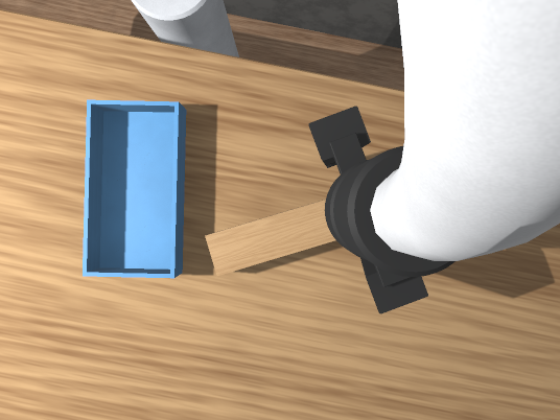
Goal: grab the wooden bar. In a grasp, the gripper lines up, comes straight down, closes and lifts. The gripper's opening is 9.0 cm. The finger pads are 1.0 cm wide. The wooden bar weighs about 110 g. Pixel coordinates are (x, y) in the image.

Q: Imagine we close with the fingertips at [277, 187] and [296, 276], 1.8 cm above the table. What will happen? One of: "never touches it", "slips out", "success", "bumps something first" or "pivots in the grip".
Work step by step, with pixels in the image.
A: Way in: clear.
The fingers overlap it by 1.2 cm from their tips.
Width at the pads: 4.0 cm
Once gripped, the pads press on it about 5° from head-on.
Weight: about 110 g
Center of mass: [286, 232], 0.1 cm horizontally from the middle of where it's gripped
The pads can hold that.
Answer: success
